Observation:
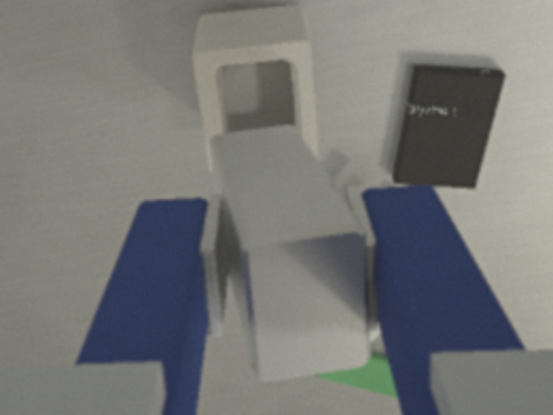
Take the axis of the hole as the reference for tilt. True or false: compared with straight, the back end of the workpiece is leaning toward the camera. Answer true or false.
true
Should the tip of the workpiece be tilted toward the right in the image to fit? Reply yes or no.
yes
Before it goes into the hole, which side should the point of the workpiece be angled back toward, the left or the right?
It should be angled back toward the right.
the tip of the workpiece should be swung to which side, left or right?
right
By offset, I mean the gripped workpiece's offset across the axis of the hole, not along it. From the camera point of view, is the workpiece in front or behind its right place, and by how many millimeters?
In front, 2 mm
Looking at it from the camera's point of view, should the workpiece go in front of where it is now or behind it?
behind
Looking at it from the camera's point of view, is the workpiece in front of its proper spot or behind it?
front
